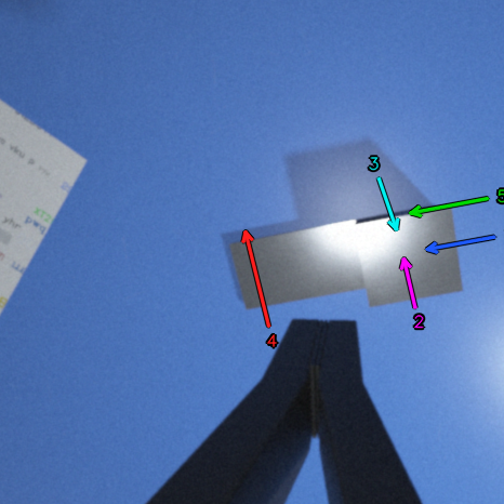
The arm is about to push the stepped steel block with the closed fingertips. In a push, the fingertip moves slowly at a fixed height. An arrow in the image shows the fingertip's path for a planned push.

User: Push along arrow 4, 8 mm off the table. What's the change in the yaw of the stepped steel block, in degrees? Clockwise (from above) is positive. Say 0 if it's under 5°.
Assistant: 32
